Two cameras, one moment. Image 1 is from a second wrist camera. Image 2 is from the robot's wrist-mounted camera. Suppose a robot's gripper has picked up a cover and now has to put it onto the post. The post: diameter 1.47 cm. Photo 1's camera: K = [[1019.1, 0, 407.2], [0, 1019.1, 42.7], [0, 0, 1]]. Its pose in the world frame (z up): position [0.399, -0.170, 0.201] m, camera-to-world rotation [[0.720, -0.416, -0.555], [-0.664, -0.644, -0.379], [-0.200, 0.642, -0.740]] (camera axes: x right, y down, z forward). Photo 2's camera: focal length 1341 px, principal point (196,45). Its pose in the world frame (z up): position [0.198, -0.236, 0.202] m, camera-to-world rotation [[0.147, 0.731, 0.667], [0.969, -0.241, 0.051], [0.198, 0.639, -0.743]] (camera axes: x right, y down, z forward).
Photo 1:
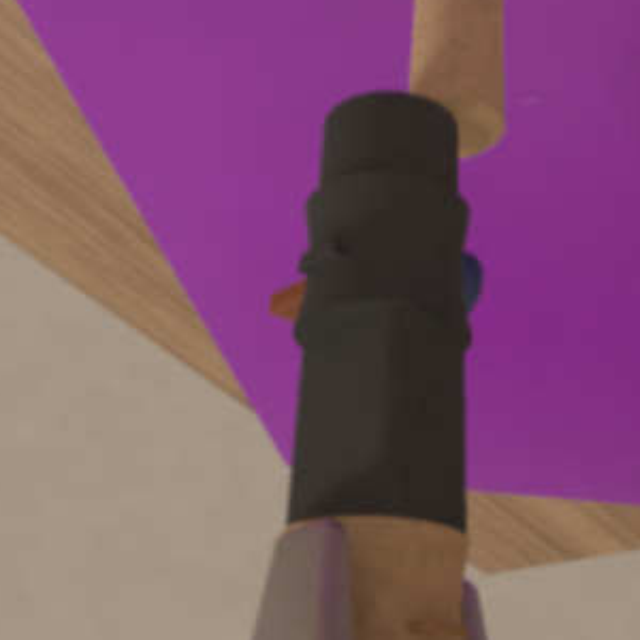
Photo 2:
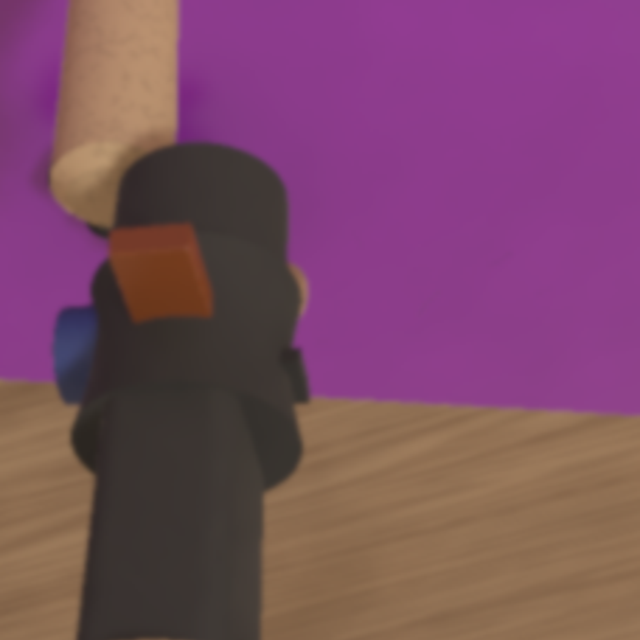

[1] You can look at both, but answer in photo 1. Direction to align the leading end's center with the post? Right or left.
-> right

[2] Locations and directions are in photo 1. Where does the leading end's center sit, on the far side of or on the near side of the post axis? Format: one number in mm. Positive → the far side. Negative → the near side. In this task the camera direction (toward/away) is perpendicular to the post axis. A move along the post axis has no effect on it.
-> -6.2

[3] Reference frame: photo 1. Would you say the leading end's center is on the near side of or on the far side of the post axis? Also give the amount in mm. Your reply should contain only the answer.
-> near side, 6.2 mm

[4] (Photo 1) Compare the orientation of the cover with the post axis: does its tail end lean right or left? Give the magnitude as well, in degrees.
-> right, 2°

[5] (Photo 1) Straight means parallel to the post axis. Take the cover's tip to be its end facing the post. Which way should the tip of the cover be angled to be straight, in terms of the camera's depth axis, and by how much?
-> Away from the camera, 3°

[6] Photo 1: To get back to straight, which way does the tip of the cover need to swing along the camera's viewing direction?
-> Away from the camera
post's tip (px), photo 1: (455,138)
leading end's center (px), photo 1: (391,128)
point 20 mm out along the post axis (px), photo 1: (451,257)
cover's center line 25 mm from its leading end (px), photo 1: (384,292)
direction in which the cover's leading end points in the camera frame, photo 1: [0.02, -0.78, 0.62]
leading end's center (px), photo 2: (202,198)
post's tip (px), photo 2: (111,197)
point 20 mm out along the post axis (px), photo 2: (103,342)
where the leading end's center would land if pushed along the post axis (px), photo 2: (202,175)
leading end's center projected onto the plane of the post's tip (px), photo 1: (392,109)
